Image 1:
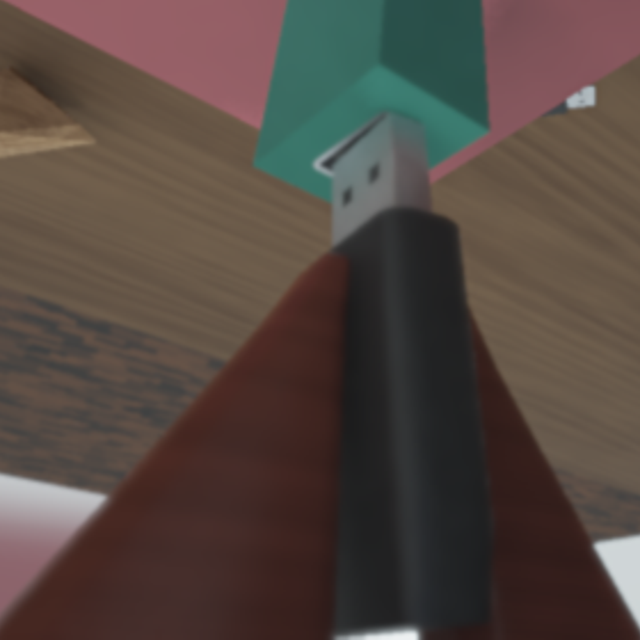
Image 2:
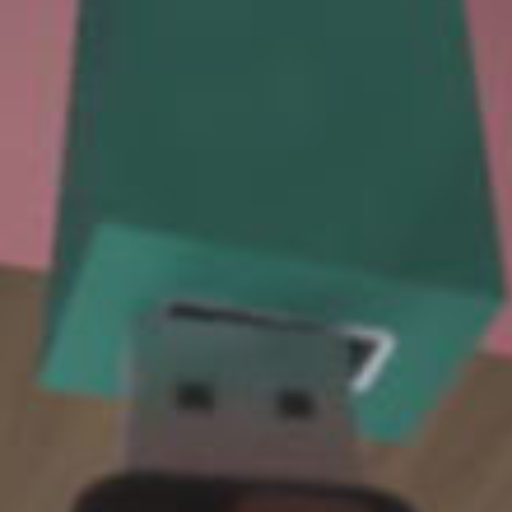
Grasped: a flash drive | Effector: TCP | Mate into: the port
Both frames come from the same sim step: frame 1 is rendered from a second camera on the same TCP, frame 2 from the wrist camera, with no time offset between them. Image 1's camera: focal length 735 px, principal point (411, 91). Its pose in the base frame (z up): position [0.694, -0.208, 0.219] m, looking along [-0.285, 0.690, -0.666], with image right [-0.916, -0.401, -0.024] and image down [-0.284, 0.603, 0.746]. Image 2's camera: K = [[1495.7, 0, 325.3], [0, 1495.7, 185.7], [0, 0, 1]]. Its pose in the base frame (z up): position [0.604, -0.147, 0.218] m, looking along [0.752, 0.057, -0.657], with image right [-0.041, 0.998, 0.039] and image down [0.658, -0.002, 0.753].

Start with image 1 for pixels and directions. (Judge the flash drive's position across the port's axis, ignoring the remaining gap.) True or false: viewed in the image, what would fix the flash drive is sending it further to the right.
False
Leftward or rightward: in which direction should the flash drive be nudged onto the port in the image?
Leftward
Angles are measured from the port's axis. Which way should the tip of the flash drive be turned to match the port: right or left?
Right
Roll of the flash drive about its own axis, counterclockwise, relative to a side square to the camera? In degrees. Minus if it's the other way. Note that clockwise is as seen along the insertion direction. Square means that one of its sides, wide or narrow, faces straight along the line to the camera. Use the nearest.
-34
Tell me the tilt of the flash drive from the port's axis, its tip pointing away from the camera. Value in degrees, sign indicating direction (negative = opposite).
-4
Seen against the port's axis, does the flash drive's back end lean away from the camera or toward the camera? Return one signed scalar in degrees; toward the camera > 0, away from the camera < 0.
-4
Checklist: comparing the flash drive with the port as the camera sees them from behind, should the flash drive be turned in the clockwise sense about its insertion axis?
Yes
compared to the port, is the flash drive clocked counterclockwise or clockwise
counterclockwise
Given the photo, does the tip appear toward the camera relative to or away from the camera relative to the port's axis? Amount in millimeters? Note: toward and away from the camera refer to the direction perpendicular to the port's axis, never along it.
Toward, 2 mm
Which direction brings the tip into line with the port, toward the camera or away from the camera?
Away
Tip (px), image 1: (376, 144)
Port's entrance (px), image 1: (367, 149)
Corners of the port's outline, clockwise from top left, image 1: (316, 164), (385, 113), (421, 133), (350, 181)
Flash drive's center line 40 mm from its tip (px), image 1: (397, 585)
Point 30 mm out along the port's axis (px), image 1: (344, 435)
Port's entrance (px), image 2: (267, 344)
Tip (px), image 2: (234, 347)
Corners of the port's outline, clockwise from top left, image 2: (172, 300), (386, 338), (355, 385), (149, 350)
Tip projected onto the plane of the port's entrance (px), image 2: (234, 340)
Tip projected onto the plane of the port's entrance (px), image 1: (377, 141)
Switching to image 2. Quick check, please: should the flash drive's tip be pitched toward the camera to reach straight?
Yes
